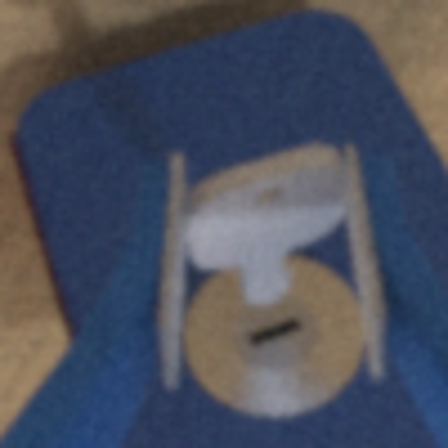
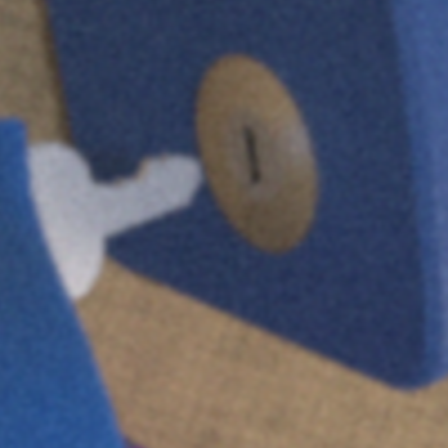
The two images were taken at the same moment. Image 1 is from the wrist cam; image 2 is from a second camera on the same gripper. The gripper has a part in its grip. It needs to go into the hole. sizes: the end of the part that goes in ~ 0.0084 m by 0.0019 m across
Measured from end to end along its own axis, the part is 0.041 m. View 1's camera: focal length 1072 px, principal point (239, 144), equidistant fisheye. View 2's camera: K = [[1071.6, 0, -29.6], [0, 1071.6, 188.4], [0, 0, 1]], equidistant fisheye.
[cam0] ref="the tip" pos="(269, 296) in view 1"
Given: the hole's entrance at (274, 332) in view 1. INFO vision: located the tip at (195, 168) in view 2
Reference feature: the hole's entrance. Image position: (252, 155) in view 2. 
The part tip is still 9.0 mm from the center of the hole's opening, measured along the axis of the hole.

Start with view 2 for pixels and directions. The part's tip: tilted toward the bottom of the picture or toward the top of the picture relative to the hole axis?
up
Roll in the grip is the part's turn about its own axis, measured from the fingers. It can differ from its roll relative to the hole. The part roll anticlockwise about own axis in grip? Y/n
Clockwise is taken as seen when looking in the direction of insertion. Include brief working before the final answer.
Across its tip, its midline runs from (193, 160) to (196, 176)
Square in the fingers, that would run from (195, 161) to (195, 176)
So it's rolled about 17° anticlockwise
So: yes
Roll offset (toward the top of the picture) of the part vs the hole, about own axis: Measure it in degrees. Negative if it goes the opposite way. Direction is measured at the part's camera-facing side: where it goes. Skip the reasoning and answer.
-2
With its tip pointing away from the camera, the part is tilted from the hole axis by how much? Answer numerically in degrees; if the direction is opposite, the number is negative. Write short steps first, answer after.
If it were straight, the part would be seen about 61° from end-on
It's seen about 56° from end-on
Its rear end leans 61 - 56 = 5° nearer to the camera, so its tip points further from the camera
So: 5
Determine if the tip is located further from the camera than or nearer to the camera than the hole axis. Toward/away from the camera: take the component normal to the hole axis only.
further
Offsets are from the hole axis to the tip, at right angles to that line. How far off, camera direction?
1.9 mm too far from the camera.
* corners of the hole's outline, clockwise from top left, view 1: (247, 334), (296, 317), (301, 329), (252, 346)
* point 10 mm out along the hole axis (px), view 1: (273, 303)
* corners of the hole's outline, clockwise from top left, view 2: (243, 125), (252, 127), (261, 184), (252, 182)
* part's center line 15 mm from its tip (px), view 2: (111, 200)
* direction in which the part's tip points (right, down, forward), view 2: [0.87, -0.30, 0.38]
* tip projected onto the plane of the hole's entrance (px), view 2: (245, 153)
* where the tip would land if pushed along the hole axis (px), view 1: (270, 322)
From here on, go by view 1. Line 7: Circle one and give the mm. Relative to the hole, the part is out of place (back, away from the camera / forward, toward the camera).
Back, away from the camera, 1.9 mm
